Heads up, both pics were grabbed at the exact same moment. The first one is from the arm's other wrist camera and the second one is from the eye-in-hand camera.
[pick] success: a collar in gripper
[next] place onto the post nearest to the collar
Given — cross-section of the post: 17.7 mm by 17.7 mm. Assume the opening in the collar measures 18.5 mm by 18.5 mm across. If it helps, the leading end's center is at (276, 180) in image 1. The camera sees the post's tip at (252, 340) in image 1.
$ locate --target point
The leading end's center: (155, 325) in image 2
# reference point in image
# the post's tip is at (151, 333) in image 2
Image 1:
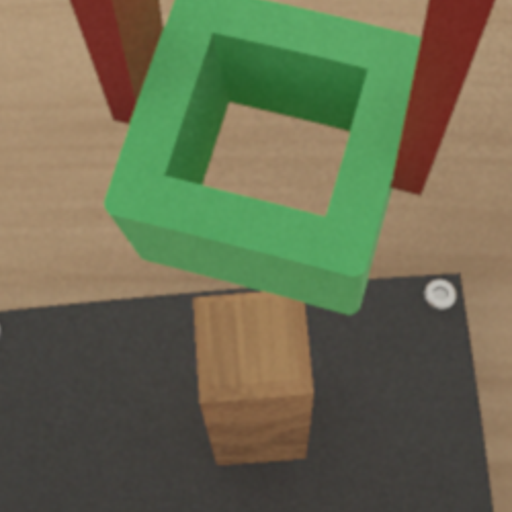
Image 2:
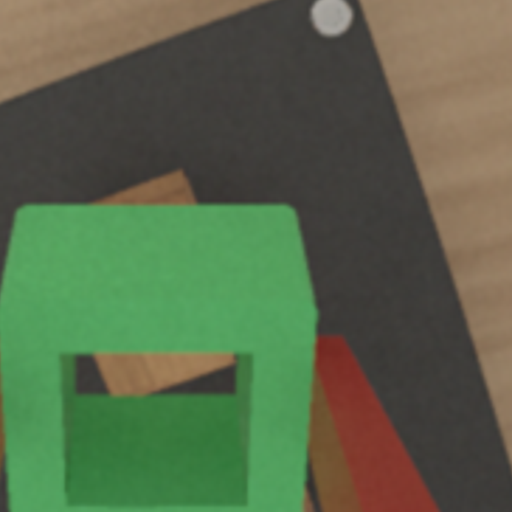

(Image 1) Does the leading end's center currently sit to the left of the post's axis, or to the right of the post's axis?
Right

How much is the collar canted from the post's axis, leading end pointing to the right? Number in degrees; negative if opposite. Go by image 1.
+3

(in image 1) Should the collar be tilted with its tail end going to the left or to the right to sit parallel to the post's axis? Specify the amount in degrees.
Right, 3°

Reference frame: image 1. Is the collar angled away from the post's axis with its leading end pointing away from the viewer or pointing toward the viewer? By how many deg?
Away, 10°

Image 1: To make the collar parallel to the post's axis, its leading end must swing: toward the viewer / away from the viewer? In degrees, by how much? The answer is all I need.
Toward, 10°

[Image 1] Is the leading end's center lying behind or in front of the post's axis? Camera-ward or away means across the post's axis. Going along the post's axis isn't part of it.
Behind

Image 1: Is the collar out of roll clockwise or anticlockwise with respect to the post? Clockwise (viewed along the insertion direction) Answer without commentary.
Clockwise

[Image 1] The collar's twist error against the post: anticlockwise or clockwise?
The twist error is clockwise.
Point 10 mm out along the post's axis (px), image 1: (250, 317)
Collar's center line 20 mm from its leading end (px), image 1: (267, 123)
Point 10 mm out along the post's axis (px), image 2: (151, 360)
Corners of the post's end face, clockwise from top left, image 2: (86, 305), (181, 270), (216, 360), (123, 393)
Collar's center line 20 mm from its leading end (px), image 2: (156, 426)
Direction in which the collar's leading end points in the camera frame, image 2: [0.00, -0.48, 0.88]
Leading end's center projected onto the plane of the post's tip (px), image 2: (155, 246)
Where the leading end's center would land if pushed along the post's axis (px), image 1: (276, 272)

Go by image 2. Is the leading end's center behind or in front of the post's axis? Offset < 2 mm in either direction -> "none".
In front
